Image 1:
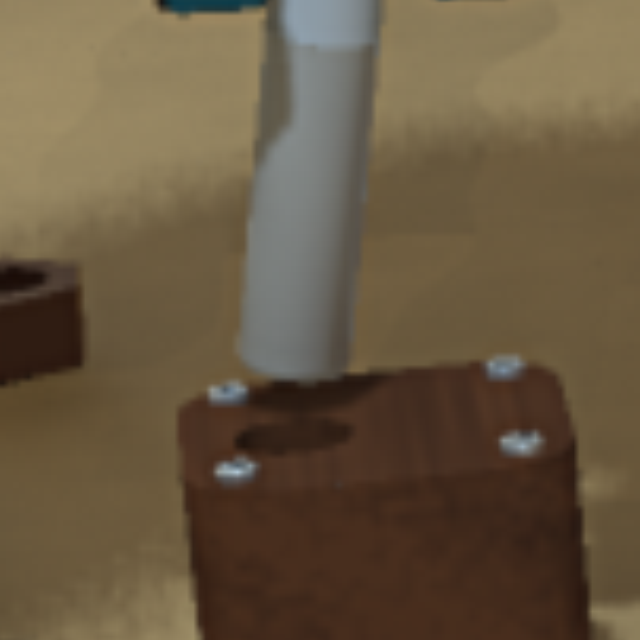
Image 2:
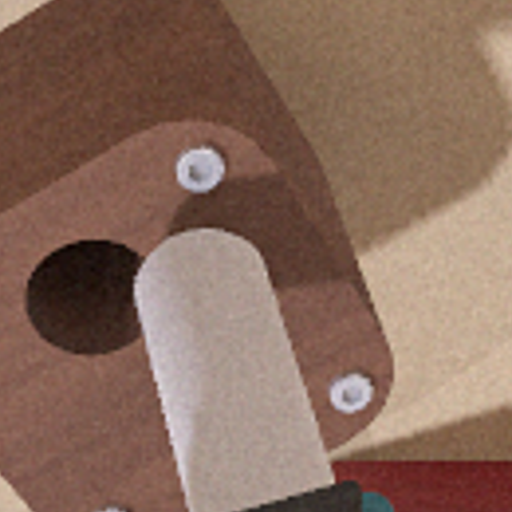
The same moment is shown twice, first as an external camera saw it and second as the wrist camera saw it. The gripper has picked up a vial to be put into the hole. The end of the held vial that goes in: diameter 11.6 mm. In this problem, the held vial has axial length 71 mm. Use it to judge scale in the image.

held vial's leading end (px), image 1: [293, 365]
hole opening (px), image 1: [294, 436]
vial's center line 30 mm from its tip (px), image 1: [318, 80]
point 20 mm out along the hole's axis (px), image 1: [274, 244]
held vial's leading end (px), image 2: [198, 276]
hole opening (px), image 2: [93, 298]
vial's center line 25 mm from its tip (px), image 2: [258, 483]
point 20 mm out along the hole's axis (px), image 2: [113, 428]
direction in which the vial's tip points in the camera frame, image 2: [-0.22, -0.74, 0.63]
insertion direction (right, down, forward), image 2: [-0.16, -0.63, 0.76]
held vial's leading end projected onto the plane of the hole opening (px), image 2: [191, 250]
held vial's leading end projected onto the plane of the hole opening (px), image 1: [298, 407]
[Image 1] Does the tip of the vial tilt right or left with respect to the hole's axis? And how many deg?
left, 10 degrees
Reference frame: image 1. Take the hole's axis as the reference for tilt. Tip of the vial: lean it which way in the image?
Right
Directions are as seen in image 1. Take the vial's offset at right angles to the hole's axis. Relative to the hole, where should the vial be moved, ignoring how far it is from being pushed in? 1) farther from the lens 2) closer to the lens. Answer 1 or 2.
2
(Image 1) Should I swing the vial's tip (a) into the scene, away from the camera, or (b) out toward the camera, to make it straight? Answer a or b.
b
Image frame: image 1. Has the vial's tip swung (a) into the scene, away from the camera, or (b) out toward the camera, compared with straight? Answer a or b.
a
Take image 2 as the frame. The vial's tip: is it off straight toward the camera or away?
Toward, by 10°.
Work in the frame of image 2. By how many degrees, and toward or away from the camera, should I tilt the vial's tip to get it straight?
10 degrees, away from the camera.
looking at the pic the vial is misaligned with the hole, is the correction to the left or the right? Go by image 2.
to the left
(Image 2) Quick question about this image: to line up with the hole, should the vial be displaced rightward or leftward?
It should be displaced leftward.
